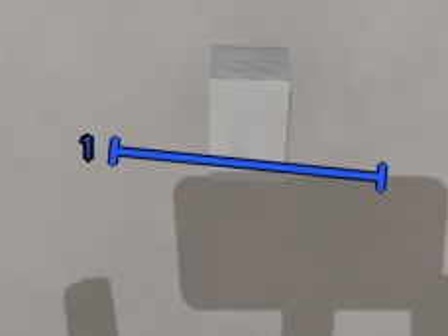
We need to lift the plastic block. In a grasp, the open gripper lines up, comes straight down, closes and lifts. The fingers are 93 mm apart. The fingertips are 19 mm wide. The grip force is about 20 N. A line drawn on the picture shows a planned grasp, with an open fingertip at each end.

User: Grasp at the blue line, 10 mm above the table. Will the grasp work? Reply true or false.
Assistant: true
